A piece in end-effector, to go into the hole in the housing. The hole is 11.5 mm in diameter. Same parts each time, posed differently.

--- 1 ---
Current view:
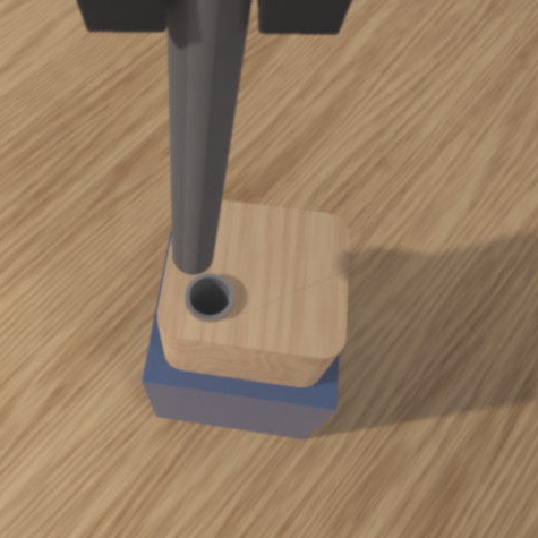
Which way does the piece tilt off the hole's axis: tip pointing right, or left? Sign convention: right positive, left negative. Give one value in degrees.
-2
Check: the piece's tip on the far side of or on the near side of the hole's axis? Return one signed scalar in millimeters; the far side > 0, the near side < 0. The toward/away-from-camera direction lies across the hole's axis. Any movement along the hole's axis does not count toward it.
0.8
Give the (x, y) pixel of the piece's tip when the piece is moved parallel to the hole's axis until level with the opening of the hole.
(194, 293)

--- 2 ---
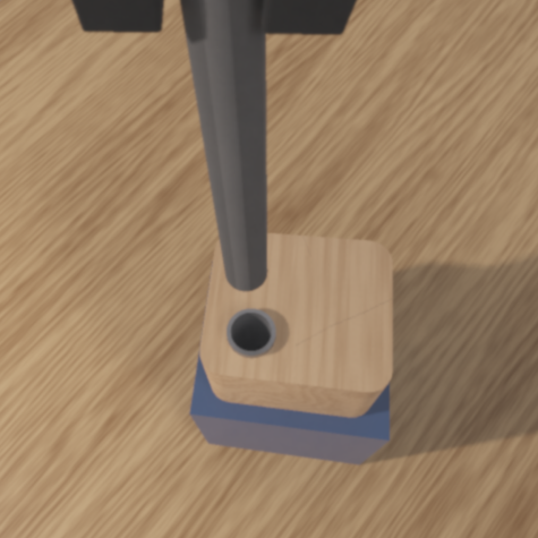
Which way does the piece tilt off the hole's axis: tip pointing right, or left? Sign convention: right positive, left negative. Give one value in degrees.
0
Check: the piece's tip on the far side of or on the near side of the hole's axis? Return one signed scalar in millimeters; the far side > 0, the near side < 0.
4.8
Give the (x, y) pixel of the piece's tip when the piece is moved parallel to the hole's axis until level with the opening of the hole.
(250, 315)

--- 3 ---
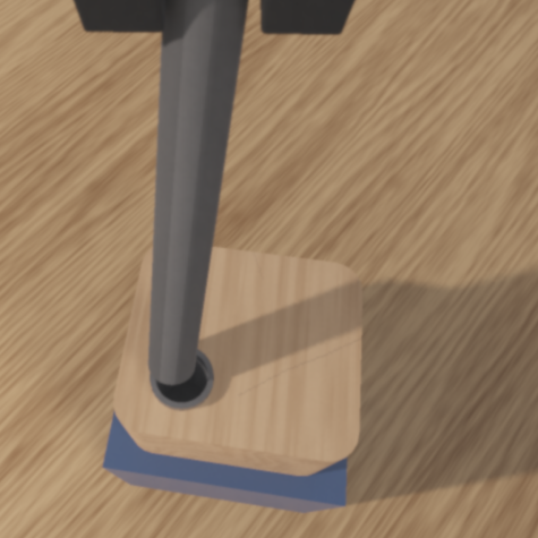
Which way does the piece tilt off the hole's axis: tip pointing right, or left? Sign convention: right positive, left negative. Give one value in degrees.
-5
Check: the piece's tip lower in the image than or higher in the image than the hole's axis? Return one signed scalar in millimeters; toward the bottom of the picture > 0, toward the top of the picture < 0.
-2.1
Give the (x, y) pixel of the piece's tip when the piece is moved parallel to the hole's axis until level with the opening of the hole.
(171, 366)

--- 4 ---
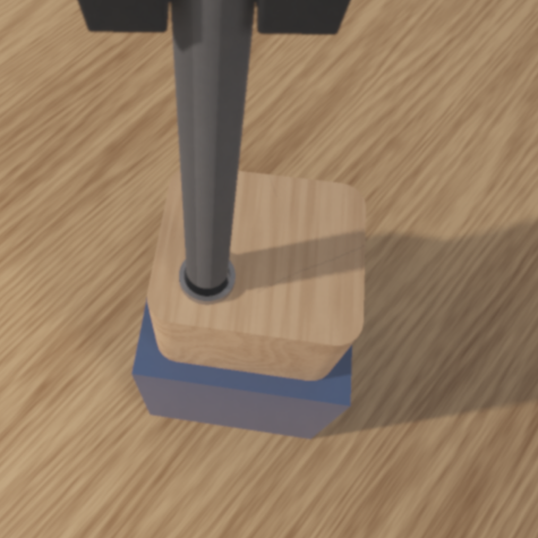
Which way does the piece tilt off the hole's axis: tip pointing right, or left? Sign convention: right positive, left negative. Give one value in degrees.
0
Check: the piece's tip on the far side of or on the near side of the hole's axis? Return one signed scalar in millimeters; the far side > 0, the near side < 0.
0.0
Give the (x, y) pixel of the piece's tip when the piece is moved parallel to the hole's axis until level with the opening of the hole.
(207, 274)

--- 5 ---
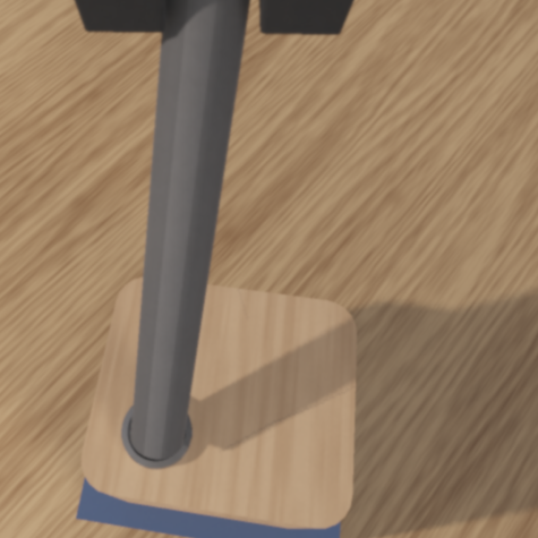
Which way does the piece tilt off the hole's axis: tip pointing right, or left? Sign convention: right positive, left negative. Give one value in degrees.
-7
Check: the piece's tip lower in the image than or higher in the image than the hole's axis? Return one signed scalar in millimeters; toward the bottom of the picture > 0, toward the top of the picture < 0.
1.6
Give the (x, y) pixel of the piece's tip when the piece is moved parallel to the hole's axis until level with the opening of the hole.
(158, 439)

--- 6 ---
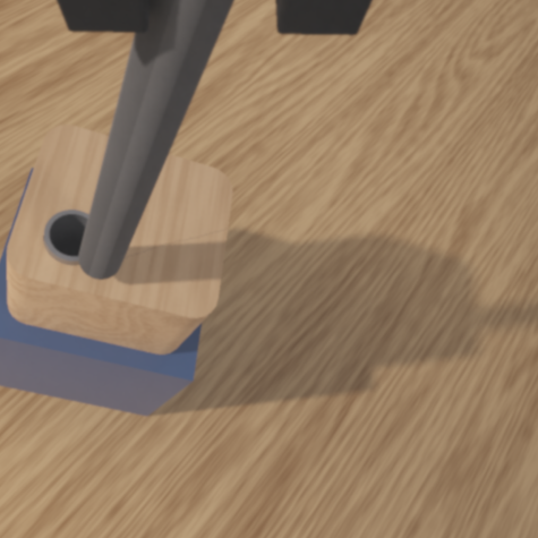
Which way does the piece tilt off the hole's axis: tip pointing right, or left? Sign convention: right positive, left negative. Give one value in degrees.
0
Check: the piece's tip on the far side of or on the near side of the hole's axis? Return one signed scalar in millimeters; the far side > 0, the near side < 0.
-5.6
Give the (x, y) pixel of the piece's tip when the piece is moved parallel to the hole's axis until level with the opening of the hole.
(98, 263)

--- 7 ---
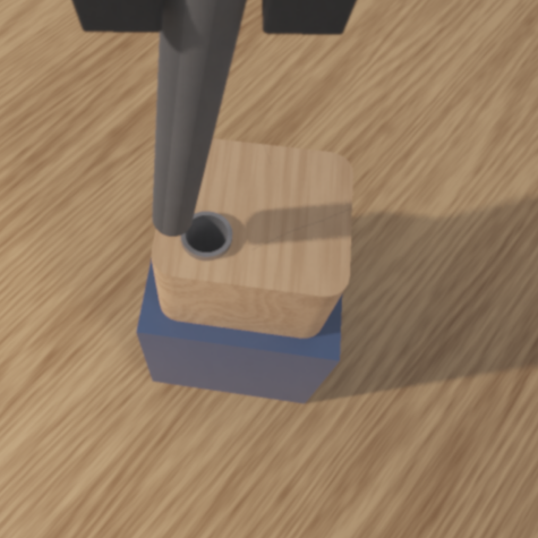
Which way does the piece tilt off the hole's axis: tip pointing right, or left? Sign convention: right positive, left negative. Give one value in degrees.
-5
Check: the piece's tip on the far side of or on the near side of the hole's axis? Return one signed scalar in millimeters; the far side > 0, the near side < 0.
-1.2
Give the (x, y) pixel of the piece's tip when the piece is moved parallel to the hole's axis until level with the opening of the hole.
(174, 238)

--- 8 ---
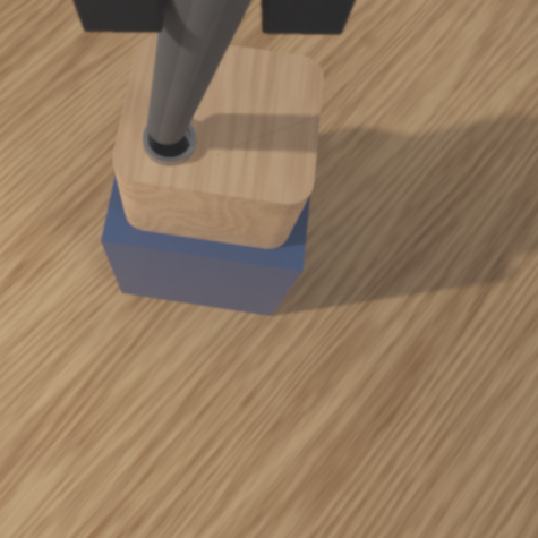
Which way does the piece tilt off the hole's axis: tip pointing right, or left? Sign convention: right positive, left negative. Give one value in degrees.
-4
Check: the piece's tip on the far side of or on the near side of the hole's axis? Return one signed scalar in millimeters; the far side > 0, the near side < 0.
1.4
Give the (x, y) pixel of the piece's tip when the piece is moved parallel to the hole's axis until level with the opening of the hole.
(167, 133)
